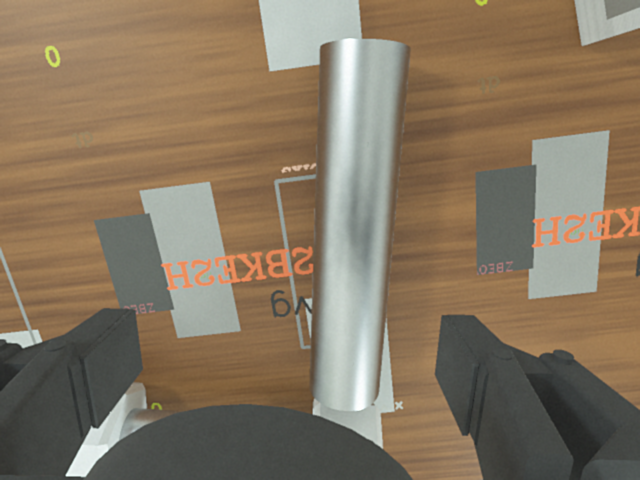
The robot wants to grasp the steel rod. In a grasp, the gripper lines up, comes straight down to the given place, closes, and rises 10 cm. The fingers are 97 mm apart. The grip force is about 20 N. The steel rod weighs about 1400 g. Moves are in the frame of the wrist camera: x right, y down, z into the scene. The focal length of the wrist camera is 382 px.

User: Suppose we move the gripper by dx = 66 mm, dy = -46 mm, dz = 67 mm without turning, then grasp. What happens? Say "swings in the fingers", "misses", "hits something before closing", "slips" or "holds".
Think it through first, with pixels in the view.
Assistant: Open fingertips: (333, 212) and (526, 216)
Their height above the table: 6 mm
Way in: a finger hits the steel rod at (333, 250).
Answer: hits something before closing
